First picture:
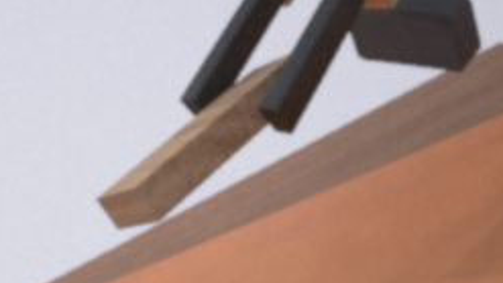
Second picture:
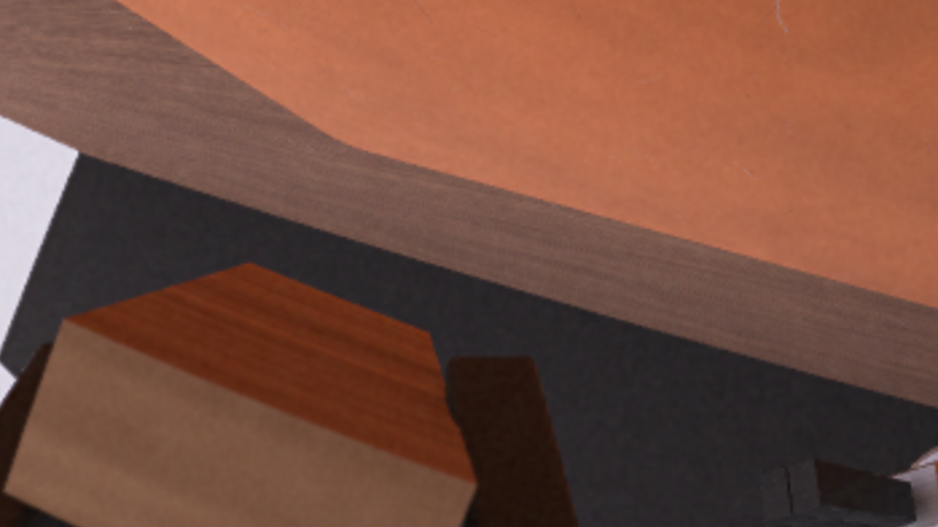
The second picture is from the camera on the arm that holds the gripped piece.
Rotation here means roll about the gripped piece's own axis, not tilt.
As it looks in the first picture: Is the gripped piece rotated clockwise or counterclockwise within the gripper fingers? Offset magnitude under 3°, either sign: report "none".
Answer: Counterclockwise
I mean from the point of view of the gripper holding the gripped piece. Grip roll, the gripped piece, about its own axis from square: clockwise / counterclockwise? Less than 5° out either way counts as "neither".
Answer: Clockwise
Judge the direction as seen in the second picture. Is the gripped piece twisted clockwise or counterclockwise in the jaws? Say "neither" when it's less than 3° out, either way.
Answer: Clockwise
